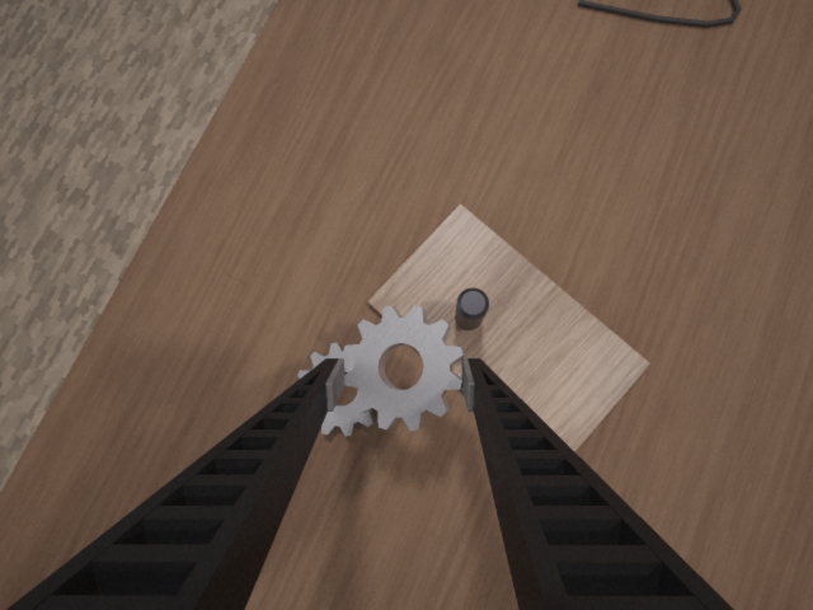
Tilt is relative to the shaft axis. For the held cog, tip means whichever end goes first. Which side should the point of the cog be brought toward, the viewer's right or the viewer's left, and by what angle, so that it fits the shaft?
The viewer's left, 8.4°
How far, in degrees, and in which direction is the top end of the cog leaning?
8.4° to the left
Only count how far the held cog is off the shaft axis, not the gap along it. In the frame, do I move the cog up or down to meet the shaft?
up
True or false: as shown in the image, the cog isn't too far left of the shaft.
False
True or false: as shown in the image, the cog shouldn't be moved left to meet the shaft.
True
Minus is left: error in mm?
-27 mm
